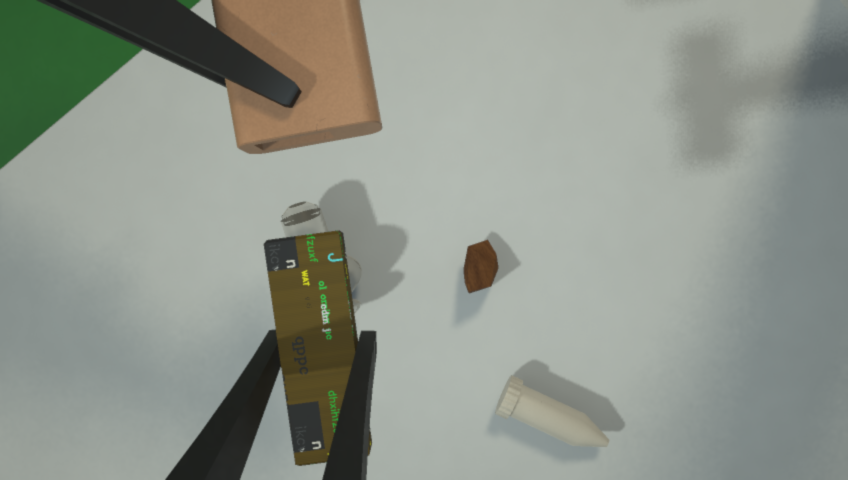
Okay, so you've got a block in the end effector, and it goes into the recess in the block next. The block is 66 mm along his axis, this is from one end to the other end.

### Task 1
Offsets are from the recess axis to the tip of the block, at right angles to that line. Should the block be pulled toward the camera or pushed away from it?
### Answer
pushed
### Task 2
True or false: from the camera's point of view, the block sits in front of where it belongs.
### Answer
True
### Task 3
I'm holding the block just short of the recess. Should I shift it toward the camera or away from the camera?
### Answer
I should shift it away from the camera.
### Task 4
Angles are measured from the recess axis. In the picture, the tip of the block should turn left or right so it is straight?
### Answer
left
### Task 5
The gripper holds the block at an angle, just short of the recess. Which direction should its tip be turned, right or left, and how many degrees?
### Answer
Left, 2 degrees
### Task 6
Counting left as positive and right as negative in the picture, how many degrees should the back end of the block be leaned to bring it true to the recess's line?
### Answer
-2°
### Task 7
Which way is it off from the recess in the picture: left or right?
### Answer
Left
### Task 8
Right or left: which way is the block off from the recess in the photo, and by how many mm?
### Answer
Left, 2.3 mm
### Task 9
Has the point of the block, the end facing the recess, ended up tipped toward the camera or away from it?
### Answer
Toward the camera
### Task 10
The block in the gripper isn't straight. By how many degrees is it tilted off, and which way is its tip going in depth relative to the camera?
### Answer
3°, tip toward the camera
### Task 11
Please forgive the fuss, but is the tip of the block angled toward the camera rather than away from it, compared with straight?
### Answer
Yes
